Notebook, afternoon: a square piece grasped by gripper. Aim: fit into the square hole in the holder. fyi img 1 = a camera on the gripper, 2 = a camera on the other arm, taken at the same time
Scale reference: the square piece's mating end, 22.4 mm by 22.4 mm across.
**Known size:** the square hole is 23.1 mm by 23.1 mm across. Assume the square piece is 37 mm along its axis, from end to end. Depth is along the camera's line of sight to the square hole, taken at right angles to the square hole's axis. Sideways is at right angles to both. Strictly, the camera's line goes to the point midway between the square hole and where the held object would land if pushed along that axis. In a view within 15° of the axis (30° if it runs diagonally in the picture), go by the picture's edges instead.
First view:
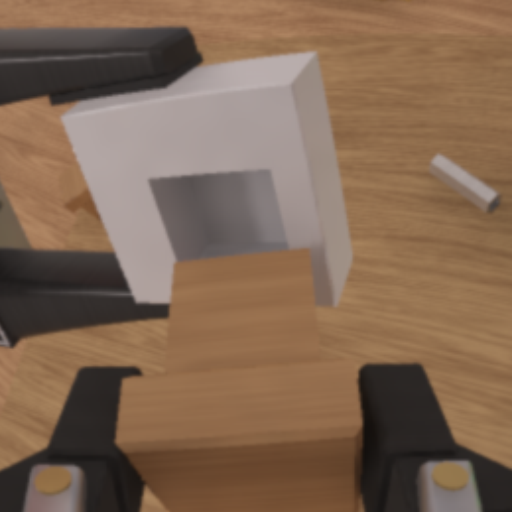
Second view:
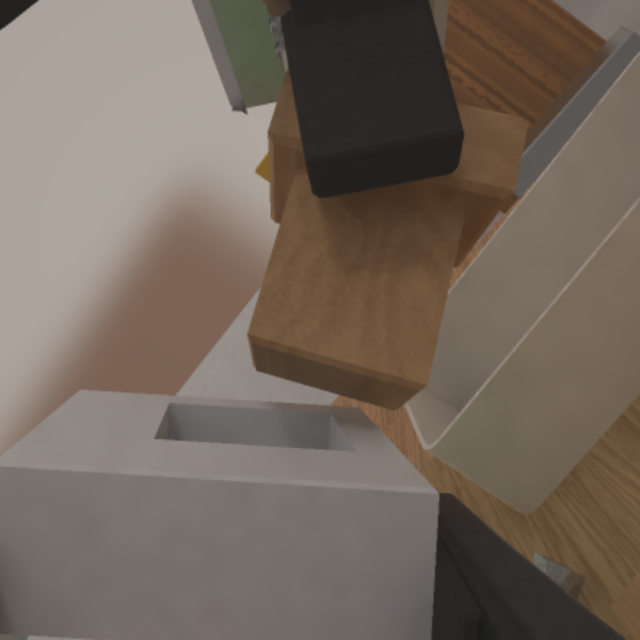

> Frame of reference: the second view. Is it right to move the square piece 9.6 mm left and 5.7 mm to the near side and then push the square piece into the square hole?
No. Swing the square piece's rear end 12° left and 17° to the near side, pivoting on its tip. Roll it 7° counterclockwise, as seen from its rear end. Then make that move, and guide it straight in.
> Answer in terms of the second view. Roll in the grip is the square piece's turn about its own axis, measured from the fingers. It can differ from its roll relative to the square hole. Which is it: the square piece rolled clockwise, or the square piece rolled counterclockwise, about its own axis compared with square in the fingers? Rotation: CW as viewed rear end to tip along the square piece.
counterclockwise
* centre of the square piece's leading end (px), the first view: (250, 295)
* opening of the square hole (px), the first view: (222, 230)
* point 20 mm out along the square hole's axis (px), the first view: (178, 300)
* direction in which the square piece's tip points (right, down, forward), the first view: [-0.01, -0.83, 0.56]
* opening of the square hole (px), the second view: (252, 424)
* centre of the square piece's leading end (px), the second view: (328, 379)
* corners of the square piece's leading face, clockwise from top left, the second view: (251, 342), (418, 390), (394, 410), (256, 371)
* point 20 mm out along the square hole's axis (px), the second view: (262, 268)
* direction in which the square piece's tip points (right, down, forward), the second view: [-0.29, 0.91, -0.29]
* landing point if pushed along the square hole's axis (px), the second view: (326, 421)
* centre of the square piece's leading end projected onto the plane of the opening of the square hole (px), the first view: (260, 276)
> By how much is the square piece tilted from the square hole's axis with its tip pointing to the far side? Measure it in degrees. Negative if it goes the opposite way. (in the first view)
-1
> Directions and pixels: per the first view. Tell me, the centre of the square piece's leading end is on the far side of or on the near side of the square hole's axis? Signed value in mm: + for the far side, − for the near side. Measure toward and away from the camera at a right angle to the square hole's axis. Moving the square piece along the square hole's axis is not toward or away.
5.1
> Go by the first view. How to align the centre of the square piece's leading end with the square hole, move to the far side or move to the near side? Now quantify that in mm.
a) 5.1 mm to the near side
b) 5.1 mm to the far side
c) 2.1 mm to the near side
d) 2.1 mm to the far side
a
